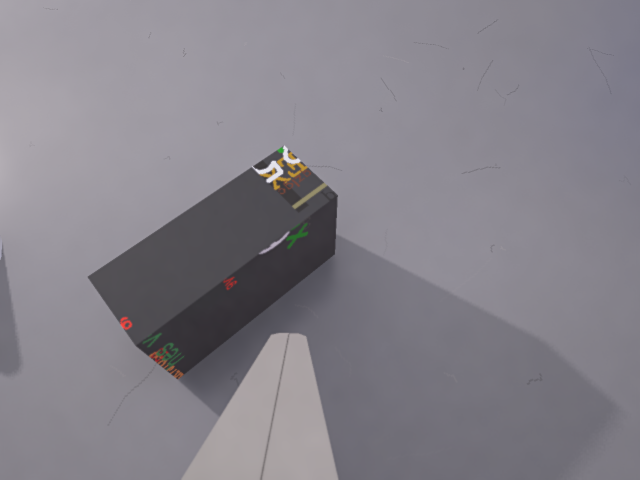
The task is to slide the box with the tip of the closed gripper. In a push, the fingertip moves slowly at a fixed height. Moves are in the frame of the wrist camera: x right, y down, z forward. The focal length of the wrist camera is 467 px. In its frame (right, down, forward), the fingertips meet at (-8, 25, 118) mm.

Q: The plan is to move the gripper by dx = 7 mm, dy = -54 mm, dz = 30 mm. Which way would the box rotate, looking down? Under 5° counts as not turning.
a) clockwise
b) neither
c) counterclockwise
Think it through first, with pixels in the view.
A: The push goes from (289, 339) to (318, 148).
In the view, it goes mostly up.
The center of mass is at (230, 263). Projected to the push's height, it's at (223, 247).
The push's line passes right of the center of mass.
Pushing up, right of the center of mass, turns it counterclockwise.
Answer: c

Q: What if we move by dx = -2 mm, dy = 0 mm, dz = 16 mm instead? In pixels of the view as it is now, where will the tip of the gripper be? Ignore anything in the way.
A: (287, 327)

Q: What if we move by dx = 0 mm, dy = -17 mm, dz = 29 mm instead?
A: (295, 263)

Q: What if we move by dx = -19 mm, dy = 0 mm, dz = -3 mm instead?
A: (209, 341)

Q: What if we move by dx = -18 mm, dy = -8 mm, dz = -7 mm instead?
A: (209, 311)
